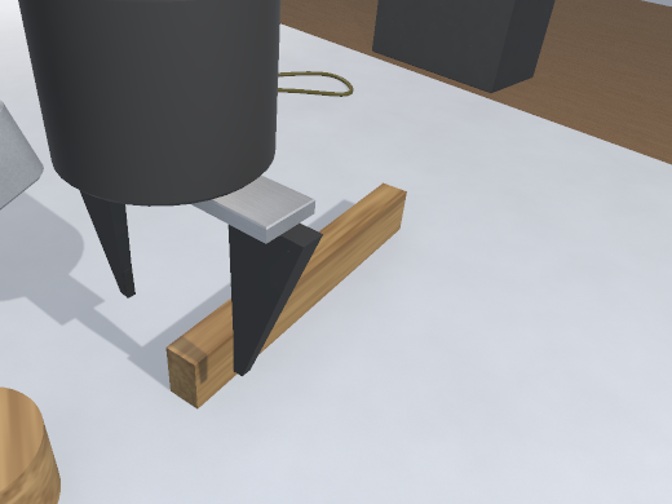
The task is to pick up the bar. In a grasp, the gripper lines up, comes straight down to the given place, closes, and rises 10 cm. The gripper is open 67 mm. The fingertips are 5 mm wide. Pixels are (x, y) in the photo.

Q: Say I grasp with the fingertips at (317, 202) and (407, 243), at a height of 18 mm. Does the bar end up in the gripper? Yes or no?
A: Yes
